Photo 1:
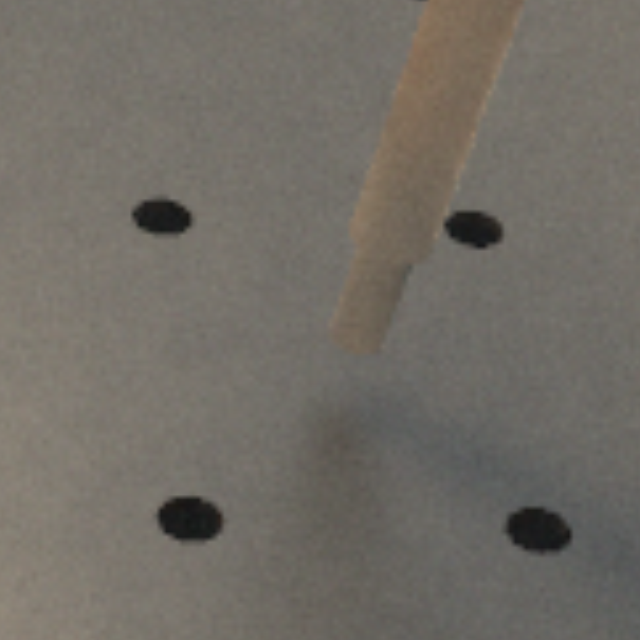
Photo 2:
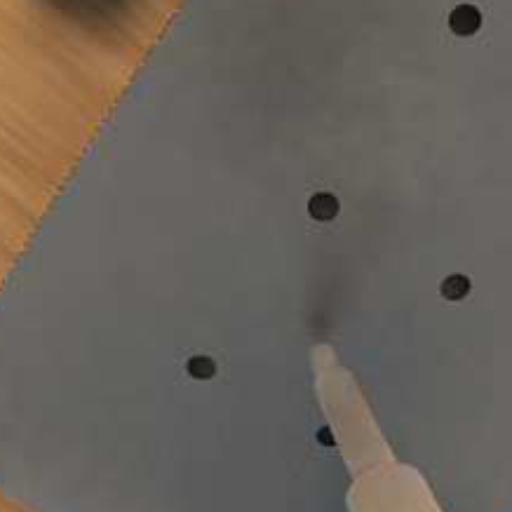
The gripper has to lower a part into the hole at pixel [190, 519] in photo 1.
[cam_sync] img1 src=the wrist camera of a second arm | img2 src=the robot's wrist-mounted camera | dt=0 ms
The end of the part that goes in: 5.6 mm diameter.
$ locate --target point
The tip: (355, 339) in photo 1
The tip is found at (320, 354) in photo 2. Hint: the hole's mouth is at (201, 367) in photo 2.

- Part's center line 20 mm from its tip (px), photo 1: (419, 160)
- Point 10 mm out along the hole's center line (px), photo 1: (203, 440)
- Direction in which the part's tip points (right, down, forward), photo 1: [-0.20, 0.72, 0.67]
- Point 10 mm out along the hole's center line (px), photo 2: (198, 394)
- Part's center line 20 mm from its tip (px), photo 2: (345, 409)
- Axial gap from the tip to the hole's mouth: 5.8 mm
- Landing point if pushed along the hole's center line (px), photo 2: (319, 339)
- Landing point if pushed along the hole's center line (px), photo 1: (345, 385)

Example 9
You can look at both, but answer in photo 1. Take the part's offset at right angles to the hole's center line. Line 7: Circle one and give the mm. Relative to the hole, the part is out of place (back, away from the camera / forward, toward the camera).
Back, away from the camera, 23.2 mm

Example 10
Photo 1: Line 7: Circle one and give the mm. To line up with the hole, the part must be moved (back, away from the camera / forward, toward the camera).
Forward, toward the camera, 23.2 mm

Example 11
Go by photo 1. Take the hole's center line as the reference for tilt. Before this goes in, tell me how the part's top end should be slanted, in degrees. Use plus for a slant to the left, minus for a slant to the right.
+7°

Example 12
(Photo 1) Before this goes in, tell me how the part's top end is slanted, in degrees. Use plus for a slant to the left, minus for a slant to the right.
-7°

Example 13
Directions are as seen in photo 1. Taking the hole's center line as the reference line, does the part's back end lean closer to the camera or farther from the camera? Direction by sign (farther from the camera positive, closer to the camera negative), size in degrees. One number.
9

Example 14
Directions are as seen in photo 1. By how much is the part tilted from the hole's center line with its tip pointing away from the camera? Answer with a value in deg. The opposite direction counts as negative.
-9

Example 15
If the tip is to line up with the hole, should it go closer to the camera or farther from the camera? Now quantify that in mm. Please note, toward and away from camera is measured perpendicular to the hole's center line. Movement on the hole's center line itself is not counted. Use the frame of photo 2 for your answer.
8.5 mm farther
